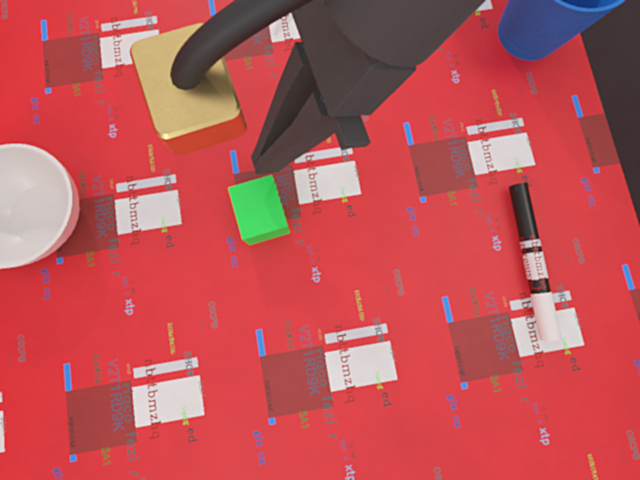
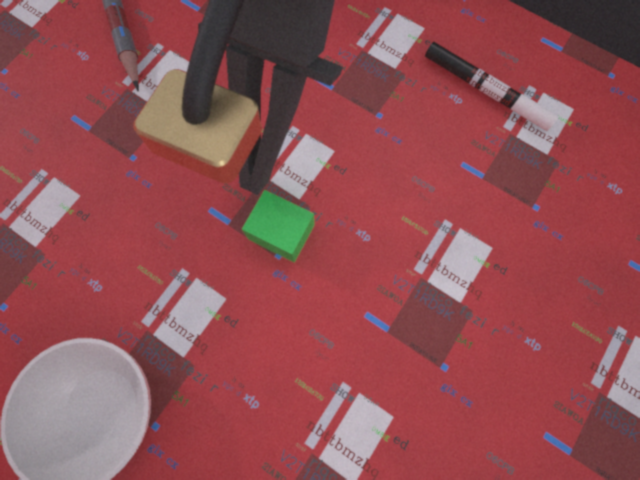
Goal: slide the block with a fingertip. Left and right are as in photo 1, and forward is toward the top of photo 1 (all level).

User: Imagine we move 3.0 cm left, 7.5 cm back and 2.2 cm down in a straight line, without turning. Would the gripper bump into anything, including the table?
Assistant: Yes.
